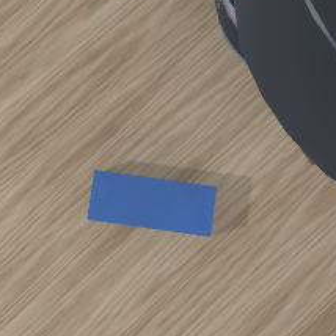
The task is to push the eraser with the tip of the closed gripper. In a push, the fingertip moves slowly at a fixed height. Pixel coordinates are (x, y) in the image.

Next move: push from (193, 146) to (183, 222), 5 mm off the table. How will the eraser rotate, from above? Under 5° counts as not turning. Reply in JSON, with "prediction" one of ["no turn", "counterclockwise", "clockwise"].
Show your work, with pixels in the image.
In the image, it goes mostly down.
The center of mass is at (152, 203).
The push's line passes right of the center of mass.
Pushing down, right of the center of mass, turns it clockwise.
Answer: {"prediction": "clockwise"}
